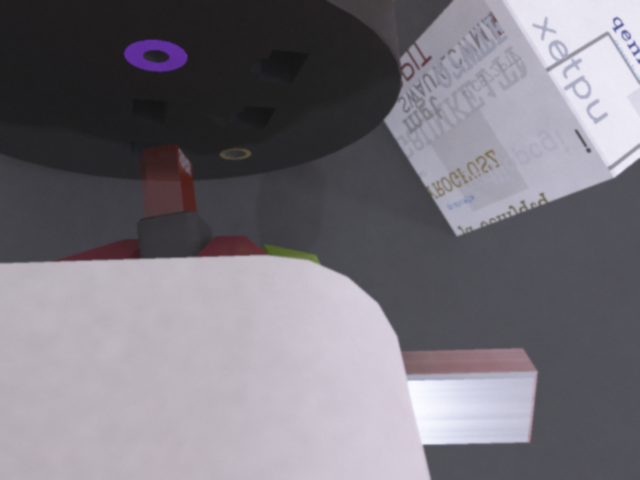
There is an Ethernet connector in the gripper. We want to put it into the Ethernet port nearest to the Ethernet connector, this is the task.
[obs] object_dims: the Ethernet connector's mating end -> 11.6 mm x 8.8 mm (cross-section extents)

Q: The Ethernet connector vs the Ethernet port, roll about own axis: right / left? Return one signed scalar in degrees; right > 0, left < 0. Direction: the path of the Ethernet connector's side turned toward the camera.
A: -21.3
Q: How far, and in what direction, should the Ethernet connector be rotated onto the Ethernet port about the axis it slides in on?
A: 21.3 degrees clockwise
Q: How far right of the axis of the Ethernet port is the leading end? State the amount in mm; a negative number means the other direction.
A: 3.5
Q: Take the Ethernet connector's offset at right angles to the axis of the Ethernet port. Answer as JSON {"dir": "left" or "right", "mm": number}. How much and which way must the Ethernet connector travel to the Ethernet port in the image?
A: {"dir": "left", "mm": 3.5}
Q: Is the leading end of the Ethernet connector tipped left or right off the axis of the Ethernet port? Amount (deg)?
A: Left, 4.0 deg
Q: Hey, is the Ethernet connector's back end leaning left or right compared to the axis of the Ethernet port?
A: Right
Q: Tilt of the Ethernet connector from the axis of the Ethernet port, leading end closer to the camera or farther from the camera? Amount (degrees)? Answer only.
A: Farther, 3.0 deg
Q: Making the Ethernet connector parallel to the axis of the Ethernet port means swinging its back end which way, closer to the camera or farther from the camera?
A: Farther
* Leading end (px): (168, 155)
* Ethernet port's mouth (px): (149, 112)
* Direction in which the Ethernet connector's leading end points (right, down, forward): [-0.16, -0.96, 0.21]
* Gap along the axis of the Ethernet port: 10.1 mm
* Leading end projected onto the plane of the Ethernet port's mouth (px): (166, 111)
